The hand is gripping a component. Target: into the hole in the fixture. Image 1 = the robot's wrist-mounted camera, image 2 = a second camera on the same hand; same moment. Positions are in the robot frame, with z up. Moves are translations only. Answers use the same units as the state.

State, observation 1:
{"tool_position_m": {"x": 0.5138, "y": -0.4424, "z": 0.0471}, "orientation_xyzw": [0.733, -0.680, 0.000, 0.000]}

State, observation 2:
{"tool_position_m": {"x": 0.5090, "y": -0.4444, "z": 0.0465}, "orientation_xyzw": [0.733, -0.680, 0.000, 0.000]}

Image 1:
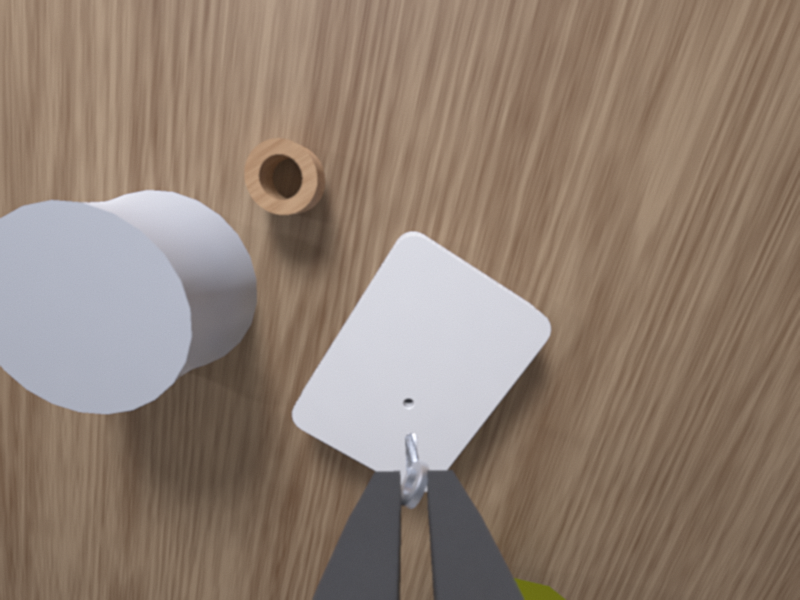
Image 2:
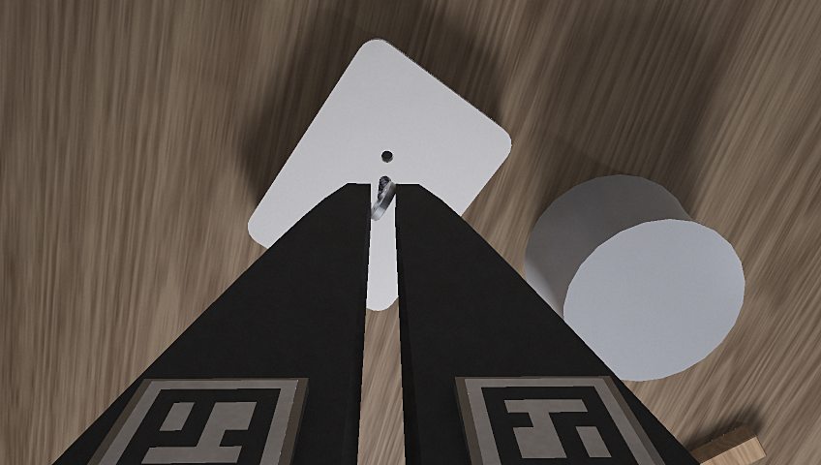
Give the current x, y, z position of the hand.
{"x": 0.5090, "y": -0.4444, "z": 0.0465}
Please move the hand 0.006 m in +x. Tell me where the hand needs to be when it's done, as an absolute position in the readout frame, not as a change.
{"x": 0.5150, "y": -0.4444, "z": 0.0465}
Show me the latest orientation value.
[0.733, -0.680, 0.000, 0.000]
